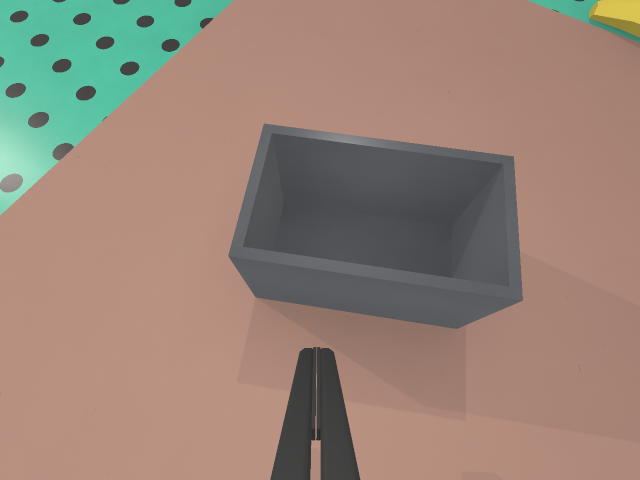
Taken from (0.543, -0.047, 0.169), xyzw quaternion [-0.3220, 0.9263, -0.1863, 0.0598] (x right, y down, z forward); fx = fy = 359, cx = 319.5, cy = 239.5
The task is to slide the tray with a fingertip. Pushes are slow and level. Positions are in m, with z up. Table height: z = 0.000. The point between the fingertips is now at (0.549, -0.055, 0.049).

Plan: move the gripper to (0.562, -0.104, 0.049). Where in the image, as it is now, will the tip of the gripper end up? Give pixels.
(371, 222)

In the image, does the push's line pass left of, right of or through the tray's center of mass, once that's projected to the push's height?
Through it

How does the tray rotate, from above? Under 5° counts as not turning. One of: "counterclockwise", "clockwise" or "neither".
neither

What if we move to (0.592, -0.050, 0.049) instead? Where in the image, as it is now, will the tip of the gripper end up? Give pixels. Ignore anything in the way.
(210, 283)
